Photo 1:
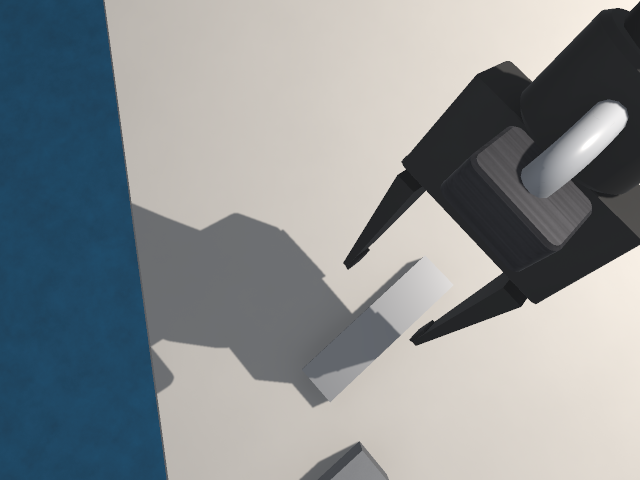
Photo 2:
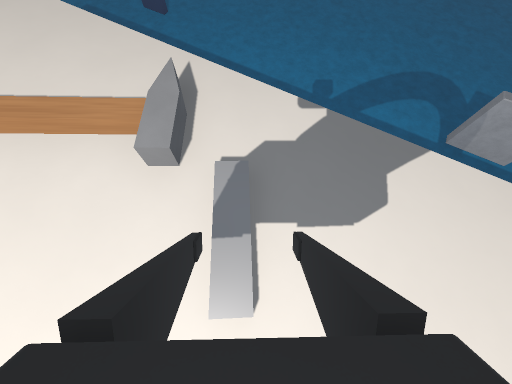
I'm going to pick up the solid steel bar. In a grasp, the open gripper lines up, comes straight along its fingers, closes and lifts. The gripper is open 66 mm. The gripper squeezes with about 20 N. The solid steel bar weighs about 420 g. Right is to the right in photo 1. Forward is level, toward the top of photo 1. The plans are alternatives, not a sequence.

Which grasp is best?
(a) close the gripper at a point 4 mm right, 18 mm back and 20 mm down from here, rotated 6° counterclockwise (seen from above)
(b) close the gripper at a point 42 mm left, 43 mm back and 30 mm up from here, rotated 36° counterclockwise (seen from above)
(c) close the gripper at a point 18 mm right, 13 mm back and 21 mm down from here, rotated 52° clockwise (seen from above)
(a)

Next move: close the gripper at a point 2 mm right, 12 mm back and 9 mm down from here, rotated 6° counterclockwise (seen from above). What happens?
The fingers miss it, and close on air.

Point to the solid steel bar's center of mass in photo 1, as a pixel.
[378, 326]

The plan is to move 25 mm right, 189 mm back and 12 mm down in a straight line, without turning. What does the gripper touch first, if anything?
The hammer

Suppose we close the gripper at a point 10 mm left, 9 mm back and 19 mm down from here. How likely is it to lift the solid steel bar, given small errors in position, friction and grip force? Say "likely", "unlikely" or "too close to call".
likely

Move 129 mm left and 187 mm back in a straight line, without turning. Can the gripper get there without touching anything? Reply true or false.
false

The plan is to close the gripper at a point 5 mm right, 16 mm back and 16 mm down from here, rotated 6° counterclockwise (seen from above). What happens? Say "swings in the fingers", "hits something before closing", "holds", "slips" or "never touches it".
holds

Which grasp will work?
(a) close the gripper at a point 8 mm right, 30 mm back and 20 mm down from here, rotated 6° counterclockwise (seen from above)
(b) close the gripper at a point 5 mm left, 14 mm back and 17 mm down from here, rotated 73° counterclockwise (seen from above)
(a)

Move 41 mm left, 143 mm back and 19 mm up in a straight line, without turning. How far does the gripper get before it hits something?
All the way

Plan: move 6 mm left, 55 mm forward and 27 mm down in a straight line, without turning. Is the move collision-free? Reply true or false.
false

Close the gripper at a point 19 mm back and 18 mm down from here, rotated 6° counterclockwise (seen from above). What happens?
It's held firmly, and lifts cleanly.

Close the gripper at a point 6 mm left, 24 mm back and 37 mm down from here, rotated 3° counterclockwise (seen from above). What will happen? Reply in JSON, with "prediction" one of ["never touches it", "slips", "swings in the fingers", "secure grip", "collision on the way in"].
{"prediction": "collision on the way in"}
